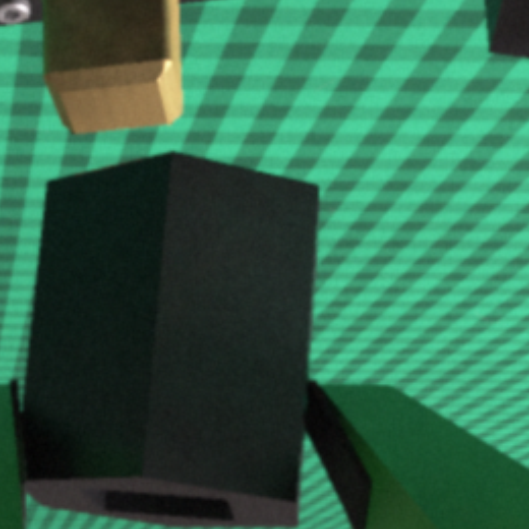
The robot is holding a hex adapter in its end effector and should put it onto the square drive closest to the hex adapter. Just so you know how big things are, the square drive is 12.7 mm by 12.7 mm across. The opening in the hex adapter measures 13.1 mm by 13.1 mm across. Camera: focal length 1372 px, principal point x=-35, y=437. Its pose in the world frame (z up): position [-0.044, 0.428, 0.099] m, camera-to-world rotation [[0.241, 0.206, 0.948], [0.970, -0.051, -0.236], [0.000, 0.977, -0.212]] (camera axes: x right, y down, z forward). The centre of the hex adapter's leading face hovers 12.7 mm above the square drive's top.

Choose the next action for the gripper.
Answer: Swing the hex adapter's rear end 7 deg right, pivoting on its leading end. Shift the hex adapter 6.7 mm left and 3.7 mm away from the camera. Then guide it straight on.
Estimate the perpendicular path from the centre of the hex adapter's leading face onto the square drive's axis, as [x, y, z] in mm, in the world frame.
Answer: [3.0, -7.0, 0.0]
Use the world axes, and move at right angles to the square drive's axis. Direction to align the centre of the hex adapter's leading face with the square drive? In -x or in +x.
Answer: +x
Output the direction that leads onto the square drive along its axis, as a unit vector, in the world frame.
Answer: [0.00, 0.00, -1.00]
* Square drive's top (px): x=114, y=108
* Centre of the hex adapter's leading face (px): x=186, y=209
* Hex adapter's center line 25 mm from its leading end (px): x=163, y=464
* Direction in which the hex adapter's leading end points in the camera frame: [0.12, -0.98, 0.18]
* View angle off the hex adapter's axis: 69 deg
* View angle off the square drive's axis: 64 deg
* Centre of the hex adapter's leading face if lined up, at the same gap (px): x=117, y=227
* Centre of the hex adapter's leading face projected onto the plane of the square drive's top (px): x=182, y=87
